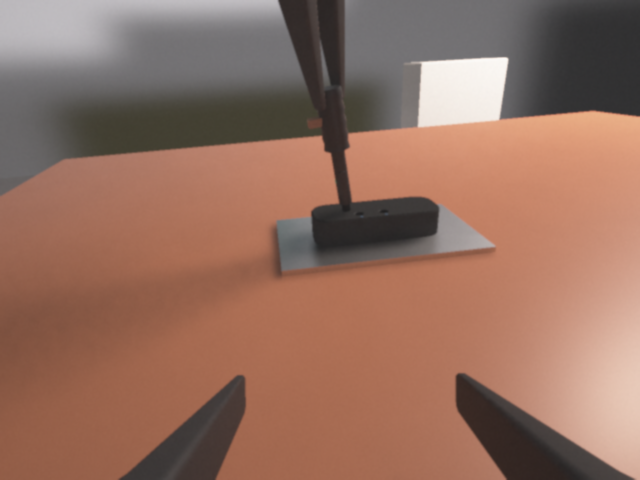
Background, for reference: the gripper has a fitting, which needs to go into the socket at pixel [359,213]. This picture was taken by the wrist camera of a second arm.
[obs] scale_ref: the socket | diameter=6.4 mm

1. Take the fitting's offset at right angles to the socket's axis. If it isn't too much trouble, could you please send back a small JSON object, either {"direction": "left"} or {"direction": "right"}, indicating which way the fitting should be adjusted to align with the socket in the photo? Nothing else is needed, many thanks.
{"direction": "right"}
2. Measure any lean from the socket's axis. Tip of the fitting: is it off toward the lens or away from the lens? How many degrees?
Away from the lens, 5°
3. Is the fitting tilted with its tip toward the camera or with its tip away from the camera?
It's tilted 5° with its tip away from the camera.
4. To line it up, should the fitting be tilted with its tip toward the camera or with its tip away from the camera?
Tilt it 5° with its tip toward the camera.
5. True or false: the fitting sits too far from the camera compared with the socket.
True
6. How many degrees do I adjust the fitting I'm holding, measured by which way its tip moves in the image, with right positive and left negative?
-7°
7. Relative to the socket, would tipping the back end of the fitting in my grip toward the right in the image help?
Yes
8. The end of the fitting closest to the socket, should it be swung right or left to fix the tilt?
It should be swung left.
